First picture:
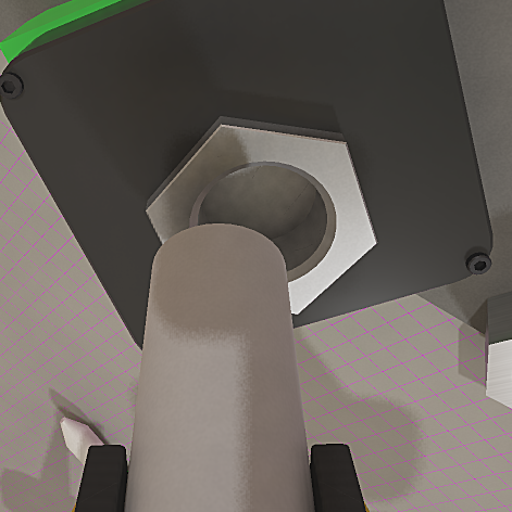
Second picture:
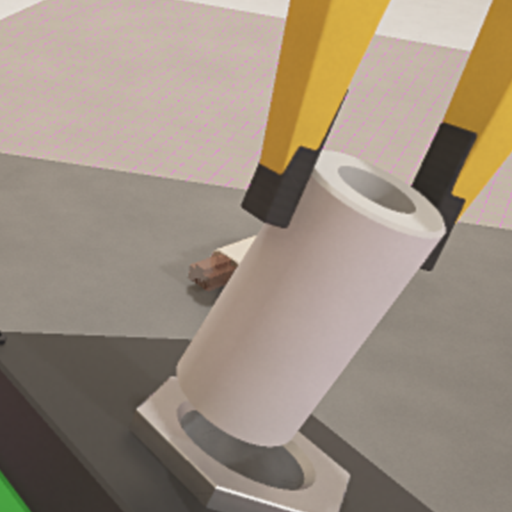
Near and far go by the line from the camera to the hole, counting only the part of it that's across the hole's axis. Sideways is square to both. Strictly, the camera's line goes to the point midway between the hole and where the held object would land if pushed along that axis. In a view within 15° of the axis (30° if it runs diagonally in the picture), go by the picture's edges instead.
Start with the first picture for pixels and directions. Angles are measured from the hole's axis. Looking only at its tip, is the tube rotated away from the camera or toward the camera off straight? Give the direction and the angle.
Toward the camera, 11.7°

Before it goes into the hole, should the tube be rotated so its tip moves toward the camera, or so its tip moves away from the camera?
It should be rotated so its tip moves away from the camera.

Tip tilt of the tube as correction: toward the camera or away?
As correction, the tip should be tilted 11.7° away from the camera.

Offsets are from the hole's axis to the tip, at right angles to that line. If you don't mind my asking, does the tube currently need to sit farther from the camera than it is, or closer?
closer

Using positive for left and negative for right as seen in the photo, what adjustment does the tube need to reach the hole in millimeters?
-11 mm

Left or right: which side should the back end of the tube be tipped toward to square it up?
Right

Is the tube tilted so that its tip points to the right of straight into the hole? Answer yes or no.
yes

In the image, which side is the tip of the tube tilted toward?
Right
